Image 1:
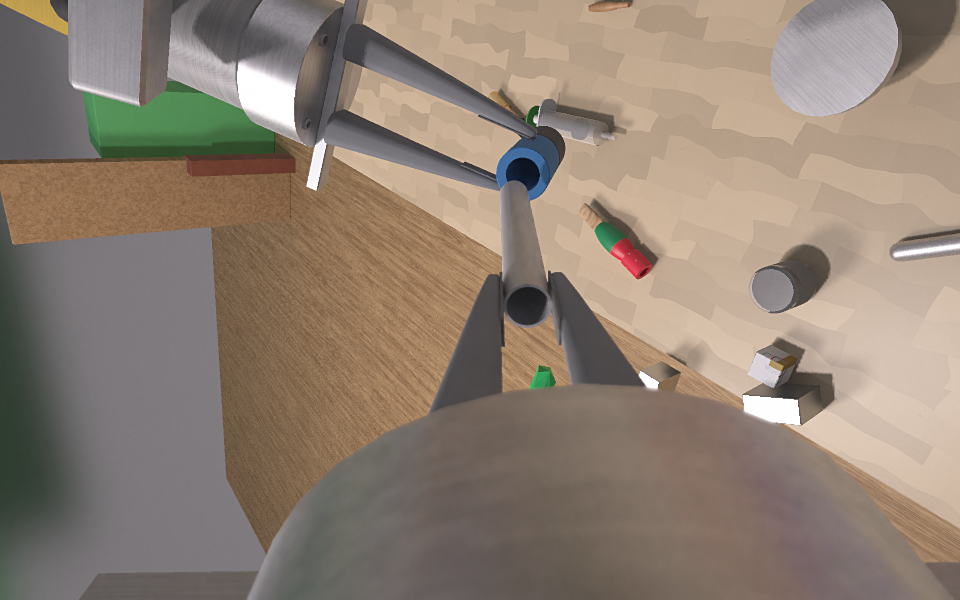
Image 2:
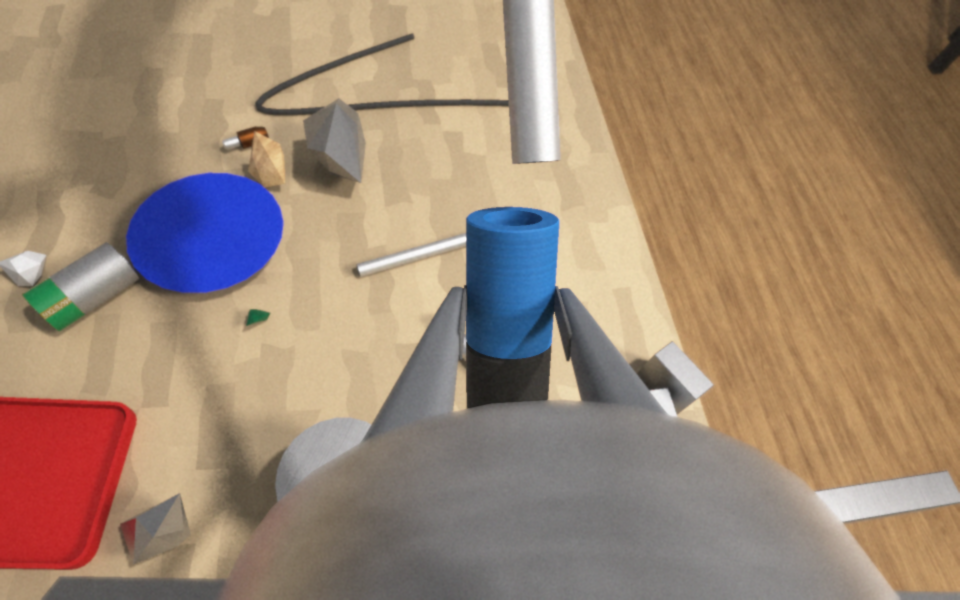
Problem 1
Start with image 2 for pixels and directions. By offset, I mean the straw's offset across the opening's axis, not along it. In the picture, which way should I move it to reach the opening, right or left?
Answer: left
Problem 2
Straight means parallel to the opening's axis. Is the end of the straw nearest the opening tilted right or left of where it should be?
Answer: right
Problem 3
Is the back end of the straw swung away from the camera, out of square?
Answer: Yes
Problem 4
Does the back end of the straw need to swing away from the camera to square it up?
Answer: No
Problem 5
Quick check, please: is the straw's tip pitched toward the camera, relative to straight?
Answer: Yes
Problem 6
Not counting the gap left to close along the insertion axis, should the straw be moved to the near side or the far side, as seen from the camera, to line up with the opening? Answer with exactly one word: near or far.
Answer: near
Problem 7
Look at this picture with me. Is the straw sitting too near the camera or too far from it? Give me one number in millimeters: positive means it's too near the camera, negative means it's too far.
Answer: -0.9 mm
